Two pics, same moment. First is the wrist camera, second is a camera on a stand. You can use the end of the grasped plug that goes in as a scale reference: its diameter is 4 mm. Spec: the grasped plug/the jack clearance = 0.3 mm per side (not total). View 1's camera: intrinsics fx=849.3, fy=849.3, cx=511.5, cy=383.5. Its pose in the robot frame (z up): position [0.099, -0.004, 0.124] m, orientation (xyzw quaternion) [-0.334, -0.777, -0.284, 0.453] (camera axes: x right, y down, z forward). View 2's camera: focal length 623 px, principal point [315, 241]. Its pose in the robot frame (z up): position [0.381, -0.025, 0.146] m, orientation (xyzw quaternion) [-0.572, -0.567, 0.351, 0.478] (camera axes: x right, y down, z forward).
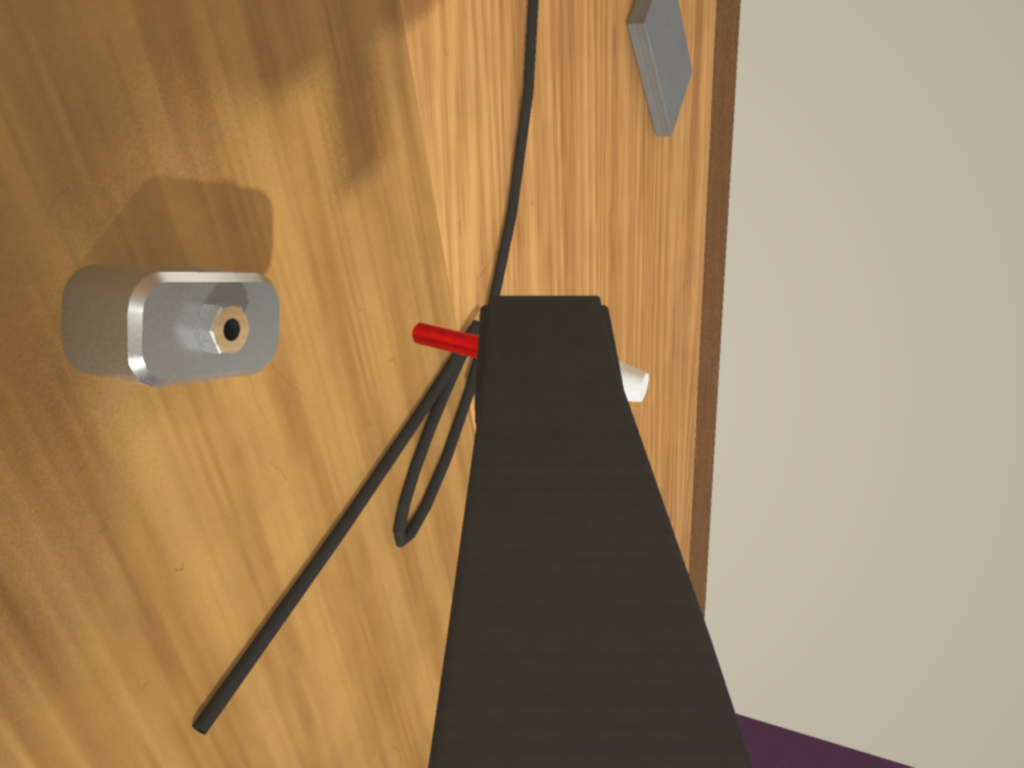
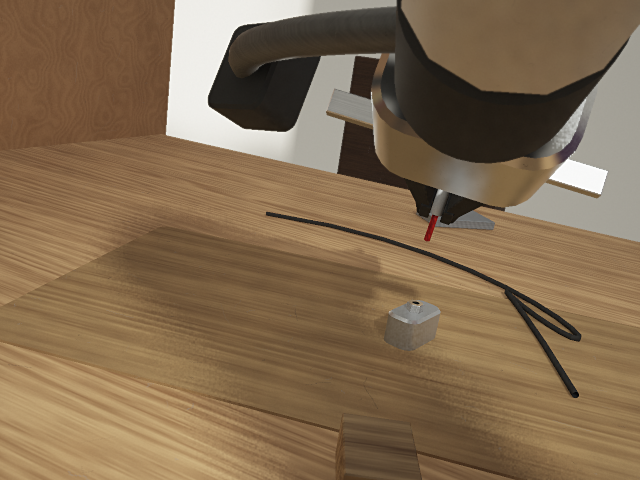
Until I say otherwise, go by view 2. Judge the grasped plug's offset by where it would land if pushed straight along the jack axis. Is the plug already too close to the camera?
No

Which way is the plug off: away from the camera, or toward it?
away

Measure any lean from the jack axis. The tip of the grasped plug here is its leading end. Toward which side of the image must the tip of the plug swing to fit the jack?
Right

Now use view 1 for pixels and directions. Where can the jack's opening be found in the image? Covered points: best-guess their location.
[231, 329]

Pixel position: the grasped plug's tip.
[415, 332]

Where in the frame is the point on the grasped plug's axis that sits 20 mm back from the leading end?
[514, 356]

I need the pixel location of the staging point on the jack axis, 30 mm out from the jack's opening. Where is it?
[353, 347]

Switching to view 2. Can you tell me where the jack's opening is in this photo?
[415, 302]

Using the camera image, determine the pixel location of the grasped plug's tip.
[426, 240]

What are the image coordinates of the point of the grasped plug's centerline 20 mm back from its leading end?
[436, 211]

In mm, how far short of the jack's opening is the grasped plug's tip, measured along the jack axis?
40.2 mm

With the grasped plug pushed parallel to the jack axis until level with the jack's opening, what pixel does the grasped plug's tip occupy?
[414, 299]

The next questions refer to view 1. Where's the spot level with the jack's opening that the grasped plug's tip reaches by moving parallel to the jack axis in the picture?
[249, 310]

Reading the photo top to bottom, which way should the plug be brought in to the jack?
Toward the bottom

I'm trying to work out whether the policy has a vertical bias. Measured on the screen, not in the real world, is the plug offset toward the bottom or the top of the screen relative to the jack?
Top
